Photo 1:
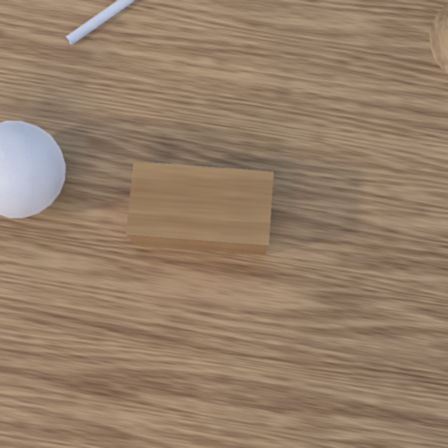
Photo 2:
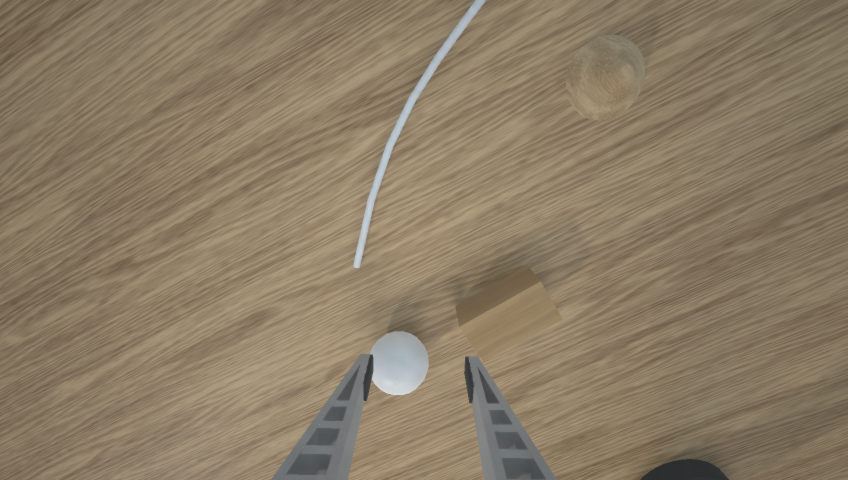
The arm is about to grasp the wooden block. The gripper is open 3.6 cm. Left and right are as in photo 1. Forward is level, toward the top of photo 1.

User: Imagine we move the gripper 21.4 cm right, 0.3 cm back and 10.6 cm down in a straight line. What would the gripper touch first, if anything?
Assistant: Nothing
